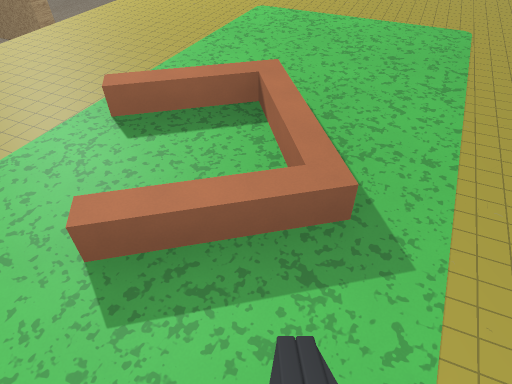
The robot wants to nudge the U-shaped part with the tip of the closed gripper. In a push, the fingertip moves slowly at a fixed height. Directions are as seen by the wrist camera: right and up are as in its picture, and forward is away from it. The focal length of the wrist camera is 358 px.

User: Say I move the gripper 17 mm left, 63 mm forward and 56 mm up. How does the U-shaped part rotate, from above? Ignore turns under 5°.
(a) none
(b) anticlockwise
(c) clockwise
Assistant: a
